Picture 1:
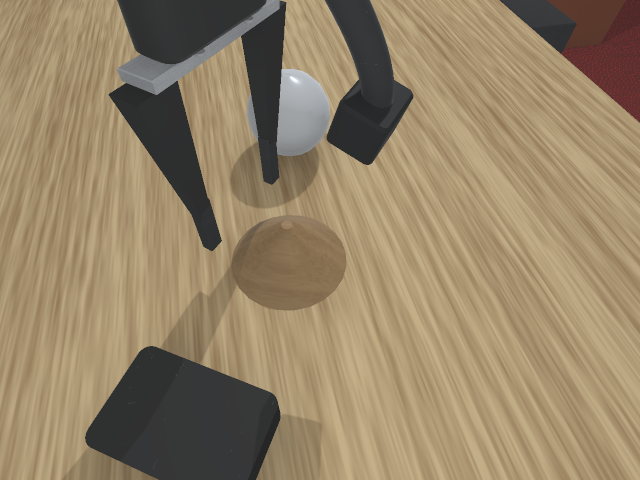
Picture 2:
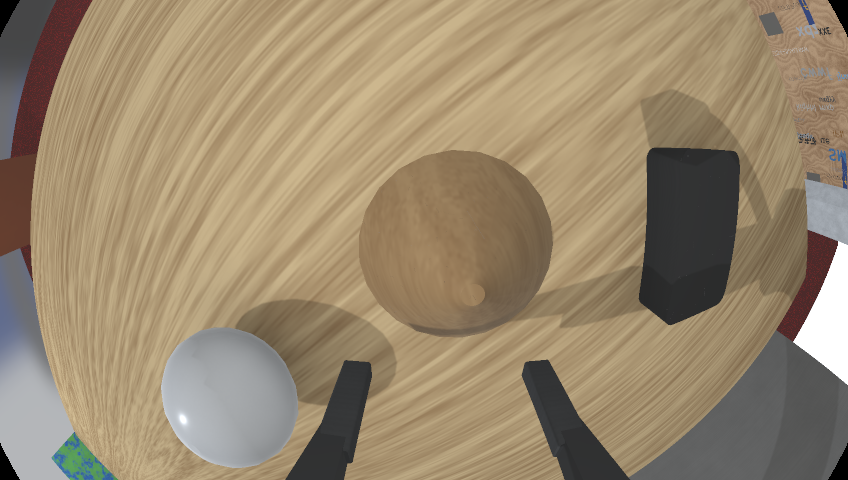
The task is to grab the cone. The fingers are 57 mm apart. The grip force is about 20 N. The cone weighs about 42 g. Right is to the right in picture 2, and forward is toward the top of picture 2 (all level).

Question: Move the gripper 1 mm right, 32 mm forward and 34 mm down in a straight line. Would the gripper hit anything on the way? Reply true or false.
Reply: true
